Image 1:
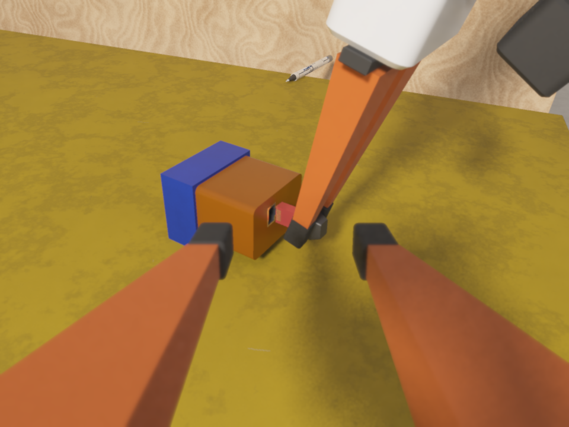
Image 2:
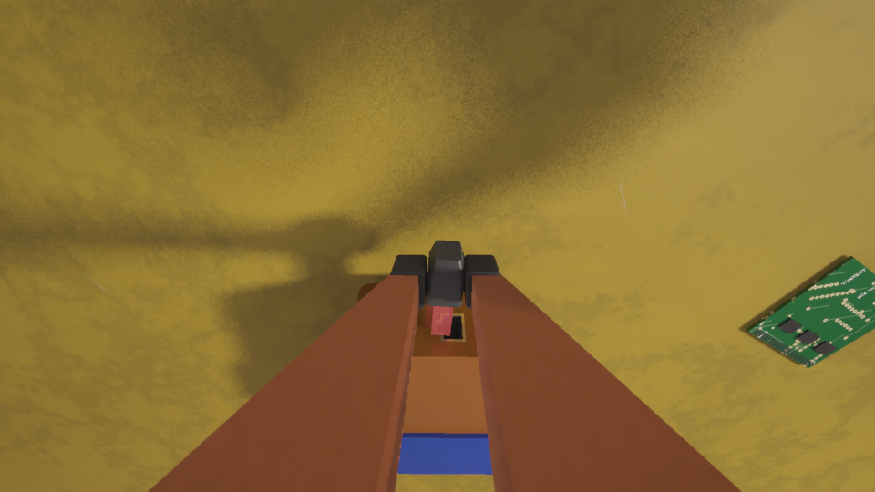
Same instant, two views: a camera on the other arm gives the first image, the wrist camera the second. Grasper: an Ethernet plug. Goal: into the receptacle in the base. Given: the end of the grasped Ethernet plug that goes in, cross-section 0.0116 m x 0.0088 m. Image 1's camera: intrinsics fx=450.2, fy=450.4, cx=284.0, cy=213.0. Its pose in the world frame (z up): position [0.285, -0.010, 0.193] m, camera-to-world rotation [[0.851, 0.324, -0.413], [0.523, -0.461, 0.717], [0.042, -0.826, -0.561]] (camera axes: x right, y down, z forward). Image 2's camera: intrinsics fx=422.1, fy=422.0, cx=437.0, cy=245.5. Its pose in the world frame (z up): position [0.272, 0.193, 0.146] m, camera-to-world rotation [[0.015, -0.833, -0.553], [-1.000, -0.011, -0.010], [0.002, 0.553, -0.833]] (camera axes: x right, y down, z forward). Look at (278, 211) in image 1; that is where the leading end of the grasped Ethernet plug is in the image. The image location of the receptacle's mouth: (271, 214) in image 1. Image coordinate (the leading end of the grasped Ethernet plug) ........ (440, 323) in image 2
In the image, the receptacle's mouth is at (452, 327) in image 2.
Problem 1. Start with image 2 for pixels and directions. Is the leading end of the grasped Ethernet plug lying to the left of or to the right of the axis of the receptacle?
Left
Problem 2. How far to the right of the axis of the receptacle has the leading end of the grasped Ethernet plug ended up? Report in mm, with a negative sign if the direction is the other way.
-4
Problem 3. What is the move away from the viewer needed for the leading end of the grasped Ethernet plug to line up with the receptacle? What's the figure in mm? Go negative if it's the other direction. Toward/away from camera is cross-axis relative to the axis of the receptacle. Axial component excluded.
1
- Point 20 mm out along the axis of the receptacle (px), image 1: (299, 225)
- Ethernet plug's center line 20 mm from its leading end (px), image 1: (305, 222)
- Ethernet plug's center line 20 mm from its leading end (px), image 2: (444, 280)
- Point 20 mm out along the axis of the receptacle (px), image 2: (454, 283)
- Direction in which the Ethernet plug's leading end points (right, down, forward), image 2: [-0.07, 0.81, 0.58]
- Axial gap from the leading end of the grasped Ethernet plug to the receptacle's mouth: 2 mm
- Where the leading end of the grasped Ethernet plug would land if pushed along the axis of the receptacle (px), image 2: (440, 328)
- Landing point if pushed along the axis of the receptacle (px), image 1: (275, 210)
